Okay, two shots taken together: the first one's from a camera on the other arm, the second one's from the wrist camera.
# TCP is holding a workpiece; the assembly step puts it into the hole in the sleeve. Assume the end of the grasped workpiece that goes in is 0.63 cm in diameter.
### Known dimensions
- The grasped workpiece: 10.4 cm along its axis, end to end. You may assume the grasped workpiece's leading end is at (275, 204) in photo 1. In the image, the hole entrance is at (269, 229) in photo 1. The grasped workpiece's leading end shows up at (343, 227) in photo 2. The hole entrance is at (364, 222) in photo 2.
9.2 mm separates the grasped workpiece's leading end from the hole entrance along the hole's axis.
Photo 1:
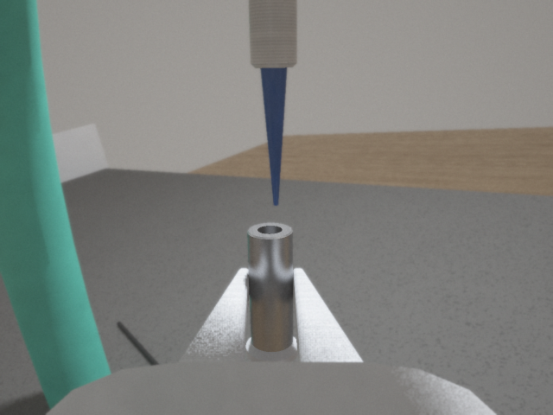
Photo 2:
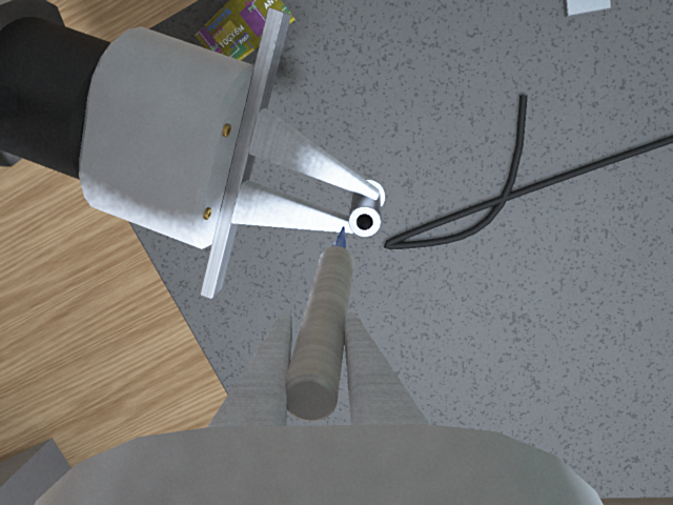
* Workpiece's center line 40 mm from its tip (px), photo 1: (273, 34)
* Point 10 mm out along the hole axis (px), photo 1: (269, 194)
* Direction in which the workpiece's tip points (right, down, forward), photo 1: [0.02, 0.96, 0.29]
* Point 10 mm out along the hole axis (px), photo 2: (363, 230)
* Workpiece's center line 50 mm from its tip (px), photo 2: (332, 284)
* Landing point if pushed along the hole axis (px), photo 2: (344, 220)
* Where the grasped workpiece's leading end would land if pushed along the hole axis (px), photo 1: (276, 239)
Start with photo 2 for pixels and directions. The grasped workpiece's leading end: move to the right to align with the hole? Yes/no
Yes
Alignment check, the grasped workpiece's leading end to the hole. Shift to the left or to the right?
Right
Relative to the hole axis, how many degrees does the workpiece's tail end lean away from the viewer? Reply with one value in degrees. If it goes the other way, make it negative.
0.0
